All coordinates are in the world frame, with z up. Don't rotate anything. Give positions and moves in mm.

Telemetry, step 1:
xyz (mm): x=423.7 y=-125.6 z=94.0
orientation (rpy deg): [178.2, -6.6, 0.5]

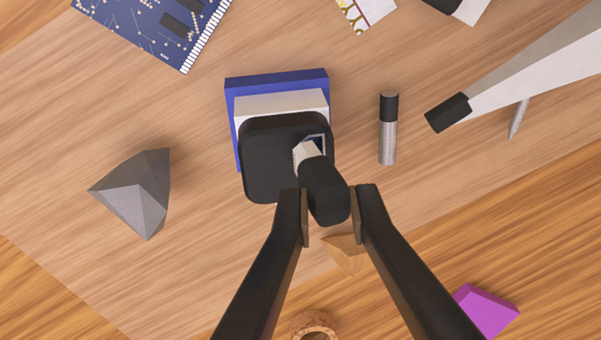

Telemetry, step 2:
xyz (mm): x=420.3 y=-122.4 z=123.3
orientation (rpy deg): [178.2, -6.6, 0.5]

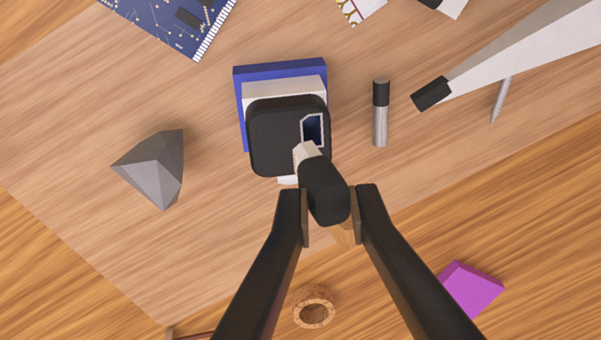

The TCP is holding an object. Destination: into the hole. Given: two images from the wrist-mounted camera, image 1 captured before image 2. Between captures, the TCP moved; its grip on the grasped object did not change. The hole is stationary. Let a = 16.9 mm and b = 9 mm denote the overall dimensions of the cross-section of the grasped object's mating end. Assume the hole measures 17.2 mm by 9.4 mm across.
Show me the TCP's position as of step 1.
x=423.7 y=-125.6 z=94.0
